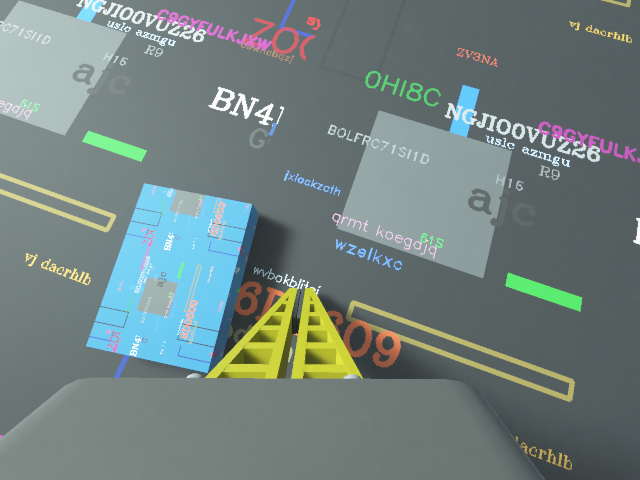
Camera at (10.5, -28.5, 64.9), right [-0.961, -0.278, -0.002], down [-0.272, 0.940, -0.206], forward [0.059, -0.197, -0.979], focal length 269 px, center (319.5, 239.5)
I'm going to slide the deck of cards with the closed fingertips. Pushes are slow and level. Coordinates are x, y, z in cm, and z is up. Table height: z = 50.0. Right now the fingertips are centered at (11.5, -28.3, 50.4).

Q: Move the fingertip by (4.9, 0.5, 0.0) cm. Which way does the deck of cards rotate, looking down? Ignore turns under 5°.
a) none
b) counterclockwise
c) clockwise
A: a

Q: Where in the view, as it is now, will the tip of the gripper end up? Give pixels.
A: (212, 278)

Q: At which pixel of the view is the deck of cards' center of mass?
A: (182, 272)

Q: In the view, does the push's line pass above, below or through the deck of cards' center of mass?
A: Through it
